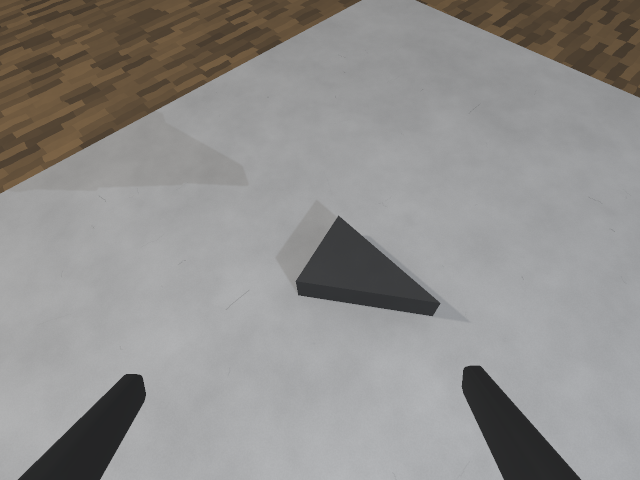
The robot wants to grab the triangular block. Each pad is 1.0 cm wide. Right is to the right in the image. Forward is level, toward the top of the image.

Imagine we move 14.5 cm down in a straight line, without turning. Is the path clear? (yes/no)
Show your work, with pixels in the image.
Path of the gripper's tip: [302, 381] to [318, 433]
Height above the table: 13.2 cm to -1.3 cm
After 13.0 cm, a finger hits the table at [404, 437].
Answer: no
